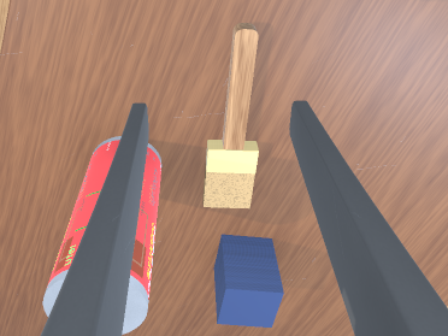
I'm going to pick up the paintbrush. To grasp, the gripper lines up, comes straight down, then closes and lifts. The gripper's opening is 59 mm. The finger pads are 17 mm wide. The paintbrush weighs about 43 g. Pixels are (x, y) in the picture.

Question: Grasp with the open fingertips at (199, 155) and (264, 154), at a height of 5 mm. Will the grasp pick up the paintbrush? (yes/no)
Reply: yes
